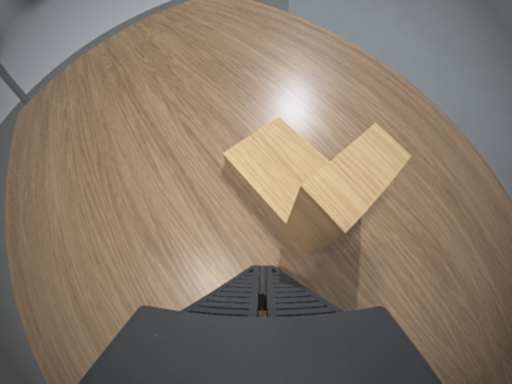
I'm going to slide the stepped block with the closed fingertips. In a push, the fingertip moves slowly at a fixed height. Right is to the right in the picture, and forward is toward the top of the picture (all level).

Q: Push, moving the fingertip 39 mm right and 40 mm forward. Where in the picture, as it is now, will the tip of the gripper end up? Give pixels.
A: (321, 209)

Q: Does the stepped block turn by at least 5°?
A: Yes

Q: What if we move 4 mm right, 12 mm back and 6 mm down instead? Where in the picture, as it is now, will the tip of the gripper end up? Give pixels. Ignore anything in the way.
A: (268, 292)

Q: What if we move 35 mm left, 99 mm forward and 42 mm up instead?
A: (205, 99)
